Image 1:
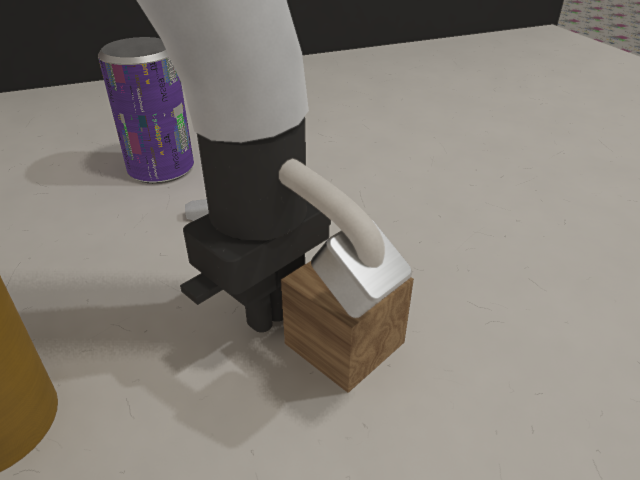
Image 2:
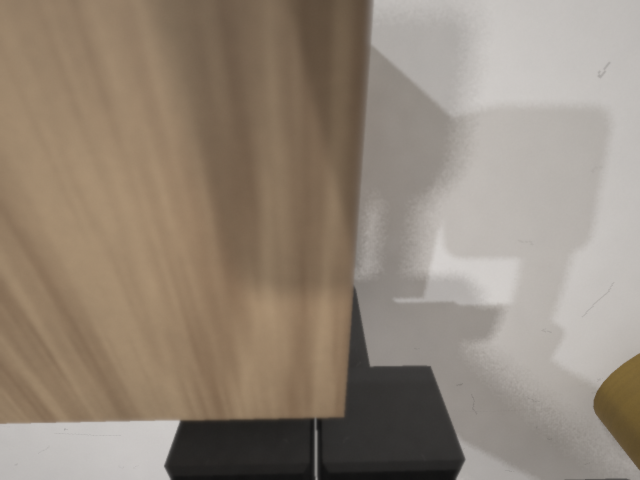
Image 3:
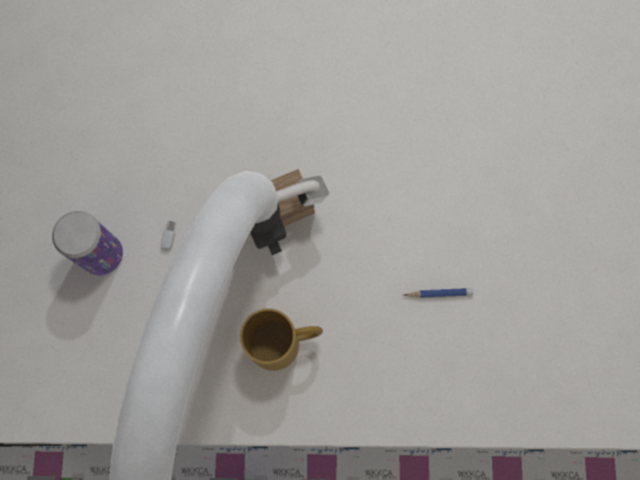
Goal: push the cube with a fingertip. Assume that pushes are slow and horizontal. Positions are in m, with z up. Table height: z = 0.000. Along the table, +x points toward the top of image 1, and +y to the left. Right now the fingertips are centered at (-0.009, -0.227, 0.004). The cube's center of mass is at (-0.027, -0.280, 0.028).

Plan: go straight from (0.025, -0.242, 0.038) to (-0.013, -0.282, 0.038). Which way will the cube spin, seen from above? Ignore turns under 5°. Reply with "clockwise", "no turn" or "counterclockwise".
clockwise
